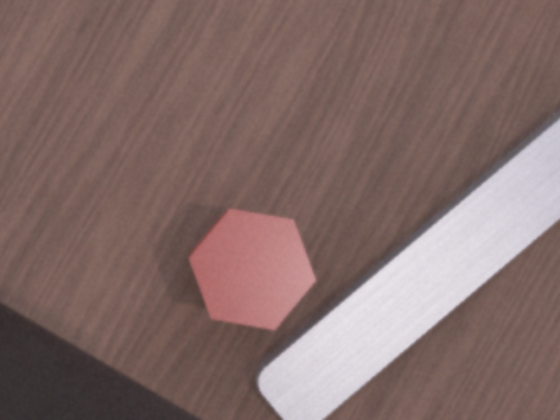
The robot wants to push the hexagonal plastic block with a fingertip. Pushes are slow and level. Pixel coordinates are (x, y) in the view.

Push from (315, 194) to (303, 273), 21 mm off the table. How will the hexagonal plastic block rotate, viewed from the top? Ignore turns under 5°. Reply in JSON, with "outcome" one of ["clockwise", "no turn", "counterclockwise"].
{"outcome": "clockwise"}
